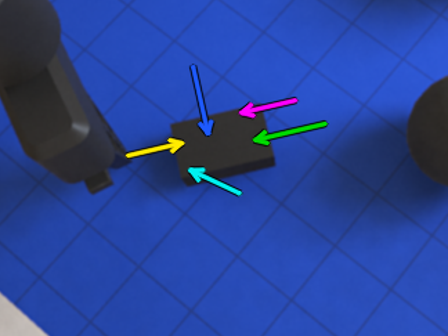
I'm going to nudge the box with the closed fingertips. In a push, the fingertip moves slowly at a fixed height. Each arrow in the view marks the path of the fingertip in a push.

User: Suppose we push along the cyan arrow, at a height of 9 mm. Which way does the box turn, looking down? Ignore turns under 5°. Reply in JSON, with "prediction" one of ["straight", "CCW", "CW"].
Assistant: {"prediction": "CW"}
